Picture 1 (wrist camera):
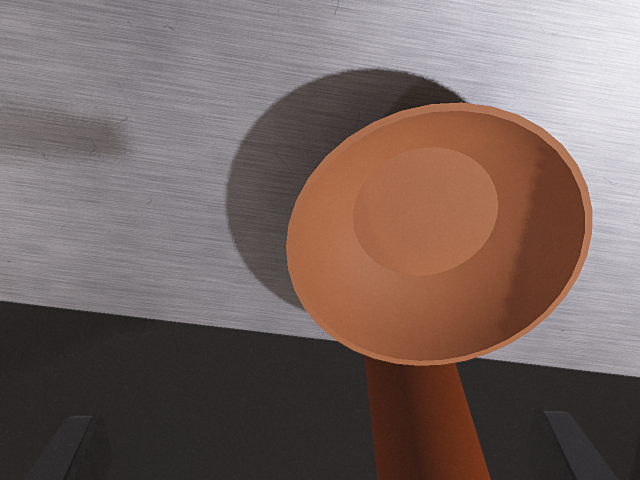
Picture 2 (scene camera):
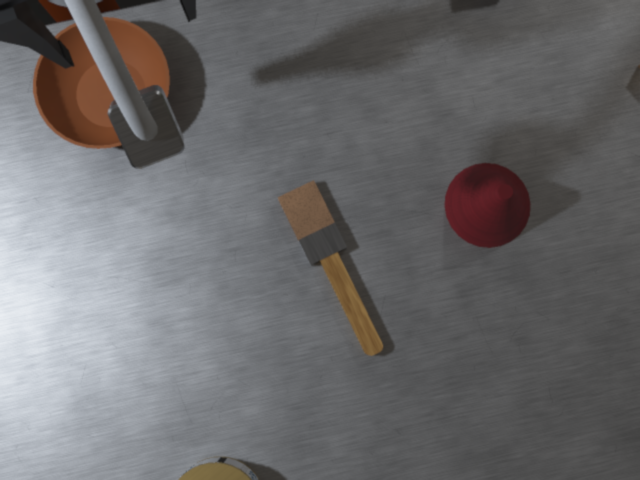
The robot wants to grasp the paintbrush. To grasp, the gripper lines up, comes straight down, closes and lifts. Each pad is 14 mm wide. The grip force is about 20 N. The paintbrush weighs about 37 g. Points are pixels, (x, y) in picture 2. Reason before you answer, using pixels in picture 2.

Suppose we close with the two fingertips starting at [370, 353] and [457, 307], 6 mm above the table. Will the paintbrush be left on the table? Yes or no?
Way in: a finger hits the paintbrush at [371, 355].
Answer: Yes
